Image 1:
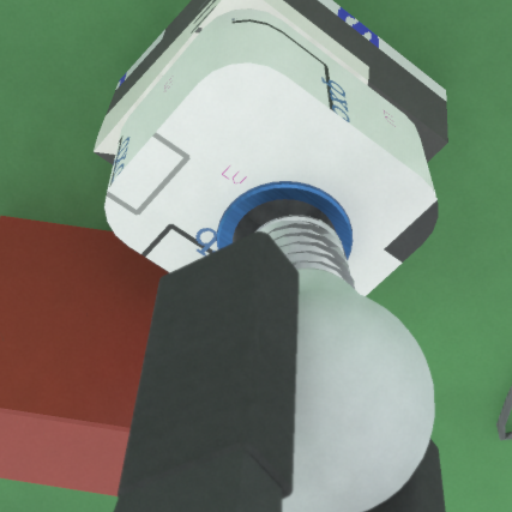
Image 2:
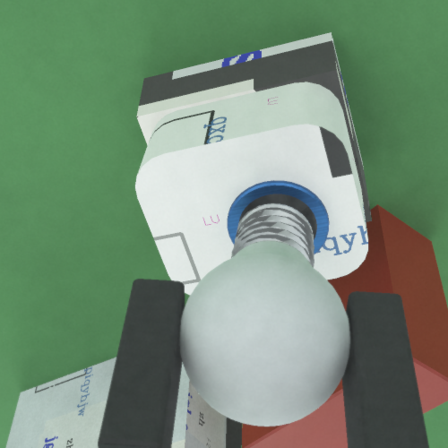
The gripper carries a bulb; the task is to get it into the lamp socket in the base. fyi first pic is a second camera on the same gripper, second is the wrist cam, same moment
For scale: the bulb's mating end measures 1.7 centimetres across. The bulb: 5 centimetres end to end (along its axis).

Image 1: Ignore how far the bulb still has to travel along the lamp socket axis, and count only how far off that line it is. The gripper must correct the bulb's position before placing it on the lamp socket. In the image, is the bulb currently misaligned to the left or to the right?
To the right
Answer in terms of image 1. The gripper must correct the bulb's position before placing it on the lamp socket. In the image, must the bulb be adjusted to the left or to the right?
To the left
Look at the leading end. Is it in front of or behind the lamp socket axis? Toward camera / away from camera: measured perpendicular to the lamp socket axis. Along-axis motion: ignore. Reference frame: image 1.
In front
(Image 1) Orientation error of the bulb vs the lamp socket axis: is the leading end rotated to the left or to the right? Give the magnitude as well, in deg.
Left, 4°
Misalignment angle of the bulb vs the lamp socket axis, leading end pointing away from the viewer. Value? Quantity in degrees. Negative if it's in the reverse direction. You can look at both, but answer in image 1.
4
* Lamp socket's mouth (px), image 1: (284, 243)
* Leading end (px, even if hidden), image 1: (293, 258)
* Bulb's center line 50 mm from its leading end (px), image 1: (334, 479)
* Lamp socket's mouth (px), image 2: (277, 227)
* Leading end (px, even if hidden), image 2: (275, 236)
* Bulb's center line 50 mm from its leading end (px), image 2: (258, 393)
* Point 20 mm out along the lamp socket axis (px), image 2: (275, 283)
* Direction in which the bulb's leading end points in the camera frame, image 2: [0.12, -0.42, 0.90]
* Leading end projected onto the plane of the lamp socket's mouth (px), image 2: (275, 220)
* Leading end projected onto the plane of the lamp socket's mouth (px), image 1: (291, 236)
